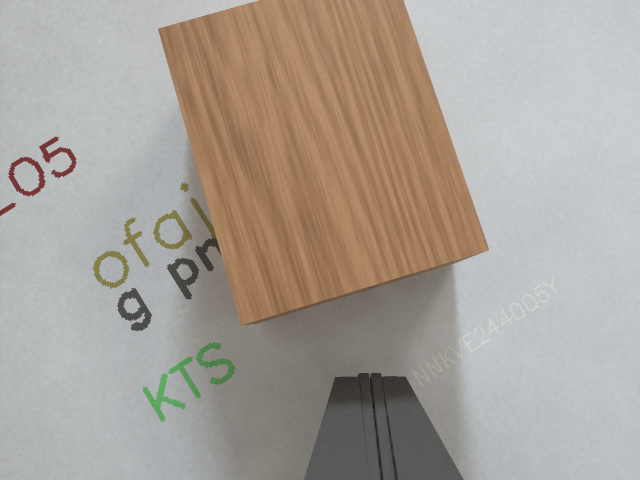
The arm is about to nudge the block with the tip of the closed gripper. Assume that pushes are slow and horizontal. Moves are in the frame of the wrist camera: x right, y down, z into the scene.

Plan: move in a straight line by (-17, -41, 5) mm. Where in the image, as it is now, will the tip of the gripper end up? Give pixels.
(286, 193)

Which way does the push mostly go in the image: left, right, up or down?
up

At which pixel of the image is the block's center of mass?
(319, 157)

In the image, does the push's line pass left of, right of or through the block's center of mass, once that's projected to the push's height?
Left of it

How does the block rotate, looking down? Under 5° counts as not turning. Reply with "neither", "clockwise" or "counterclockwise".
clockwise

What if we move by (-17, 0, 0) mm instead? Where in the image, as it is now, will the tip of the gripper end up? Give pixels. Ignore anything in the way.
(284, 395)
